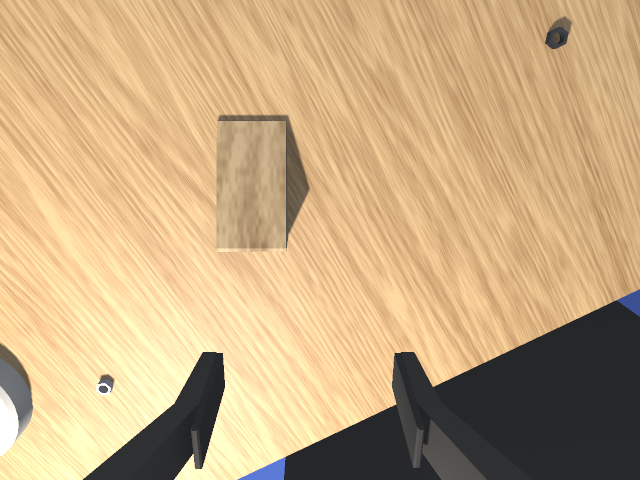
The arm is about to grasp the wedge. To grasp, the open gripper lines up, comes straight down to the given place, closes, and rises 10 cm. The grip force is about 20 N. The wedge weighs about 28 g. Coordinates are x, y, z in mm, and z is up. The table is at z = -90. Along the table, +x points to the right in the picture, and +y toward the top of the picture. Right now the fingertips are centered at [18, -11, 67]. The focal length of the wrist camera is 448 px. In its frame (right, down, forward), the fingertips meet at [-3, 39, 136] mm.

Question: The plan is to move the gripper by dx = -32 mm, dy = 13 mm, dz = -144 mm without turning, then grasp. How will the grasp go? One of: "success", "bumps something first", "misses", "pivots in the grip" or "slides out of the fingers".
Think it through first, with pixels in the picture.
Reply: Open fingertips: [212, 204] and [298, 205]
Their height above the table: 13 mm
Way in: clear.
The fingers overlap it by 11 mm from their tips.
Width at the pads: 39 mm
Once gripped, the pads press on it head-on.
Weight: about 28 g
Center of mass: [253, 199], 3 mm horizontally from the middle of where it's gripped
The pads can hold that.
Answer: success

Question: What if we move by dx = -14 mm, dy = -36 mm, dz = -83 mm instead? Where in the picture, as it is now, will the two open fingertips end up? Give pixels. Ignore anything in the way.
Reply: [230, 330] and [332, 330]

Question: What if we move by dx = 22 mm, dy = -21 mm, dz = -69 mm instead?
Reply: [303, 316] and [413, 317]
